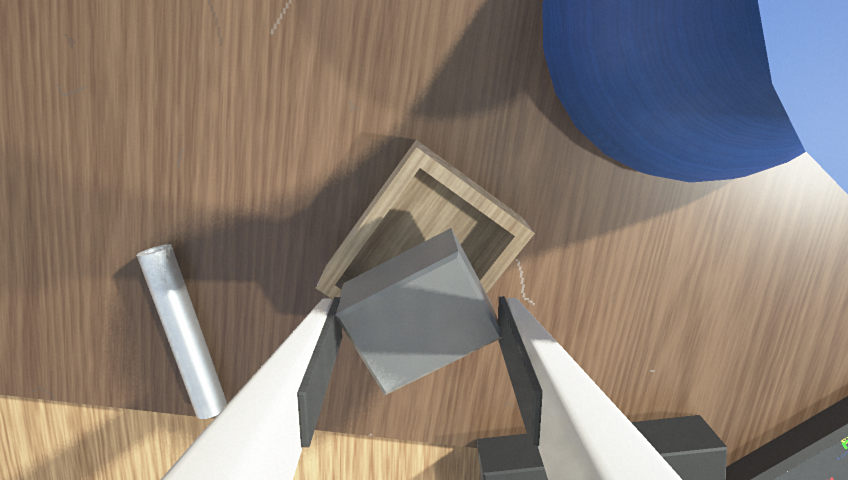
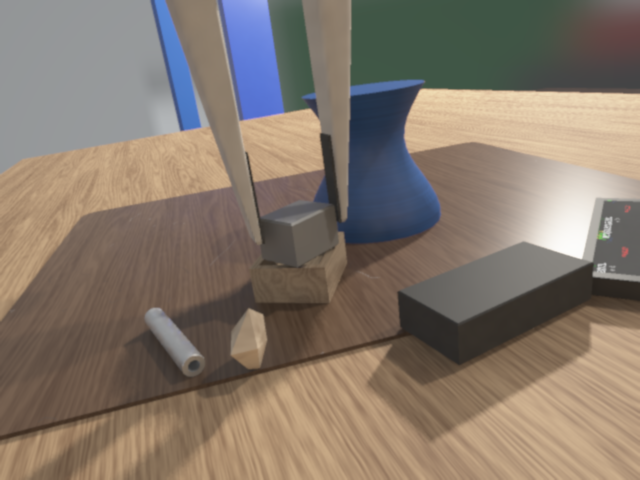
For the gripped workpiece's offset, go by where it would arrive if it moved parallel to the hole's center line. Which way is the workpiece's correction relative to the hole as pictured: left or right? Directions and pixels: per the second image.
Left
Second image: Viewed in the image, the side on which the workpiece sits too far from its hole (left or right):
Right
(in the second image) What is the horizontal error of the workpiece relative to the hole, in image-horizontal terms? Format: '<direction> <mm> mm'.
right 1 mm
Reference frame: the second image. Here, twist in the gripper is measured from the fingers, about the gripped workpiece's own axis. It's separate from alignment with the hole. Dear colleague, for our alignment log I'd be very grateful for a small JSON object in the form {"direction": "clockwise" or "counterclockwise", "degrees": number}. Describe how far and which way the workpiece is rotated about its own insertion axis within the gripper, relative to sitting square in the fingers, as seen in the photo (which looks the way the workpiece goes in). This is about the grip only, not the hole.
{"direction": "counterclockwise", "degrees": 27.8}
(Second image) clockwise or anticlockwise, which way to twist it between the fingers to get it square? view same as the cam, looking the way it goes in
clockwise
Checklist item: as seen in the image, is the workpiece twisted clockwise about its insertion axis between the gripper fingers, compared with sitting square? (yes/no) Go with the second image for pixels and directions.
No
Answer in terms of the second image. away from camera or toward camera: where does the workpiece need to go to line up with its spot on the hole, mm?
away from camera, 8 mm
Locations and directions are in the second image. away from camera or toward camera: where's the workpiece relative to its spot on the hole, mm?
toward camera, 8 mm
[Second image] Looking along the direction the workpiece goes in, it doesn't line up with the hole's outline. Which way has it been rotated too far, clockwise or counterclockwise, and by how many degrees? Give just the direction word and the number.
clockwise 26.1
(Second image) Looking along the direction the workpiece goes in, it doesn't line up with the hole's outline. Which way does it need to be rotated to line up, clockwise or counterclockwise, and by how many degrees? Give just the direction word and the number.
counterclockwise 26.1
